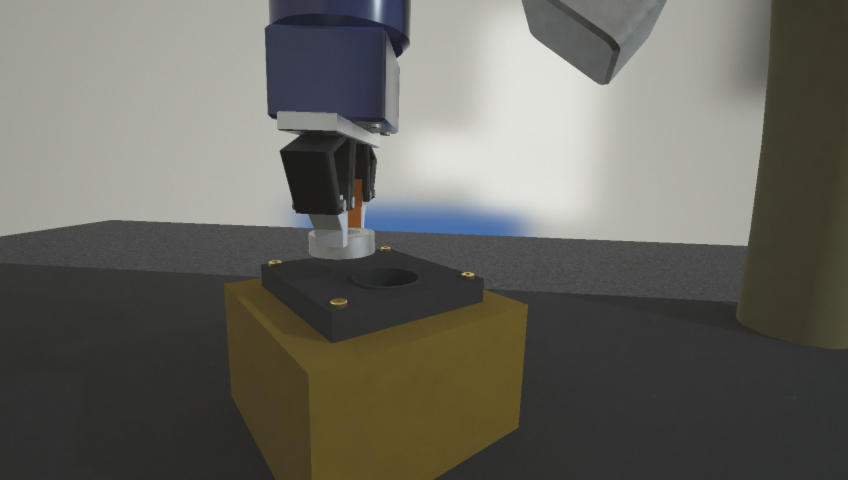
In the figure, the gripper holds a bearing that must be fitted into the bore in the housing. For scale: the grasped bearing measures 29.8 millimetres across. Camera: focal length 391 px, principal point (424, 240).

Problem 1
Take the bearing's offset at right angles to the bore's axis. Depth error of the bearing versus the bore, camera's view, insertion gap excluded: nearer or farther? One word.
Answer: farther

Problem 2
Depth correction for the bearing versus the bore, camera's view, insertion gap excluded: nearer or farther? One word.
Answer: nearer

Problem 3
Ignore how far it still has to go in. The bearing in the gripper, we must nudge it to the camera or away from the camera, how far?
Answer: To the camera, 4.7 mm.

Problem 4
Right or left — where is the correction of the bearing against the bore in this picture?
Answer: Right

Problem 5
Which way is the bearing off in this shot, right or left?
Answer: It's off to the left.

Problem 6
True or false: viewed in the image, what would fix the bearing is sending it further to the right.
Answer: True
